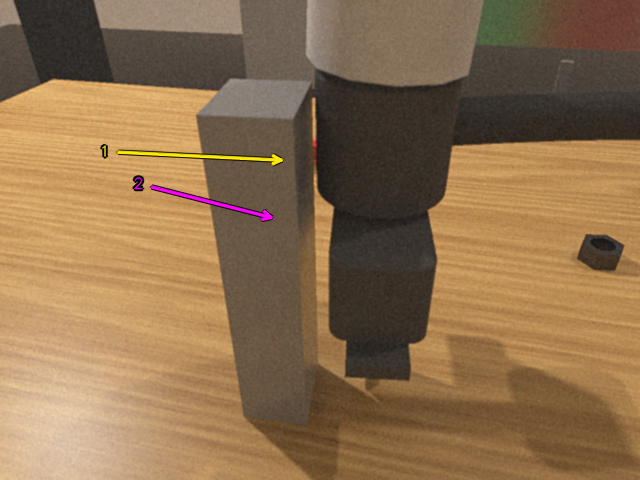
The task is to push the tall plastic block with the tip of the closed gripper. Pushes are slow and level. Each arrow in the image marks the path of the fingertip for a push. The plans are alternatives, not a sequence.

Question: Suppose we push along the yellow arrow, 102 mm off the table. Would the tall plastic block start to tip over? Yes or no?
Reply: Yes

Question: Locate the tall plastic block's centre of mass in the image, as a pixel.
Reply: (273, 272)

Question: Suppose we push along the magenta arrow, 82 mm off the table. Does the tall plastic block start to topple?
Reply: Yes.
